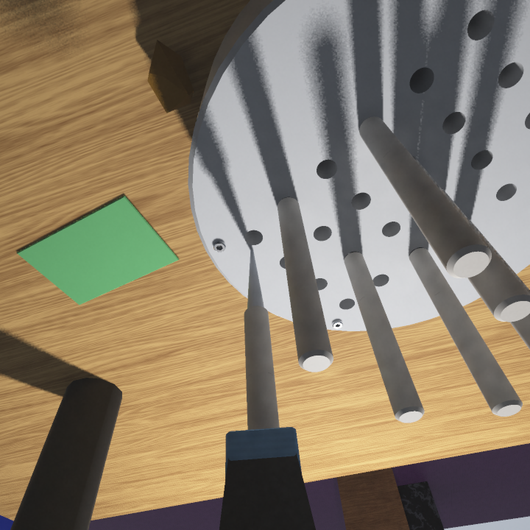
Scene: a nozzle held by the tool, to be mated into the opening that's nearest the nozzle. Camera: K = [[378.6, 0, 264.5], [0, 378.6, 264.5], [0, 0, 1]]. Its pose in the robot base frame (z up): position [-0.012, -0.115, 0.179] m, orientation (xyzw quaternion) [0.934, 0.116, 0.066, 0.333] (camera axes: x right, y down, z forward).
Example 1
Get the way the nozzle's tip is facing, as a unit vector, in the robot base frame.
[-0.02, -0.01, -1.00]
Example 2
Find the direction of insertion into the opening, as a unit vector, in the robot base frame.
[0.00, 0.00, -1.00]
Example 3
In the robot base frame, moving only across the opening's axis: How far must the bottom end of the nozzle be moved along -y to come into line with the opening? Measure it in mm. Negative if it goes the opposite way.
-7
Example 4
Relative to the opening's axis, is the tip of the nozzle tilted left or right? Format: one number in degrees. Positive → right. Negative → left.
-1
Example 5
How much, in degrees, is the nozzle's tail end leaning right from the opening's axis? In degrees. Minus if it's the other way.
1
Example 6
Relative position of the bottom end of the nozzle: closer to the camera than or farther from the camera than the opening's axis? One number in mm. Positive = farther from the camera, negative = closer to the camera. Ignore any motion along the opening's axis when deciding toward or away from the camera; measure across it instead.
7
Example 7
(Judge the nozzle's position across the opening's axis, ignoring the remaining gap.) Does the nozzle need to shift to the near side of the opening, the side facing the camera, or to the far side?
near
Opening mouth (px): (253, 237)
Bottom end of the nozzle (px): (251, 250)
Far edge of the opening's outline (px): (253, 245)
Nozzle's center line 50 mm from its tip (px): (257, 337)
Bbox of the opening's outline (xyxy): [244, 230, 262, 245]
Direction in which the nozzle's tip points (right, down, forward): [-0.07, -0.63, 0.77]
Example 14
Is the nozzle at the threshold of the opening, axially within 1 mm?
Yes
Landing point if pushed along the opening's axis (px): (251, 250)
